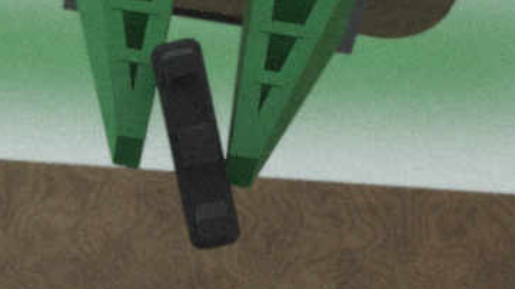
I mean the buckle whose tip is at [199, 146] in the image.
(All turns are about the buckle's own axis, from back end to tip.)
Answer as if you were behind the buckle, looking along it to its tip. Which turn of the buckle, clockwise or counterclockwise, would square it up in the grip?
counterclockwise
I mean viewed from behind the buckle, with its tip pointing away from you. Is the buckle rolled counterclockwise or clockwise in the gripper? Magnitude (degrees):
23° clockwise
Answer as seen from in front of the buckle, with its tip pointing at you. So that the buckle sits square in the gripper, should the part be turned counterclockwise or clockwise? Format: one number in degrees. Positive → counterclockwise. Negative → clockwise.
-23
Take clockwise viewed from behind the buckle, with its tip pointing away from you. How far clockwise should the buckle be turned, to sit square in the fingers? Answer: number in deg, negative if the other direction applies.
-23
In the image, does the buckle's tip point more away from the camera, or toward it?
toward
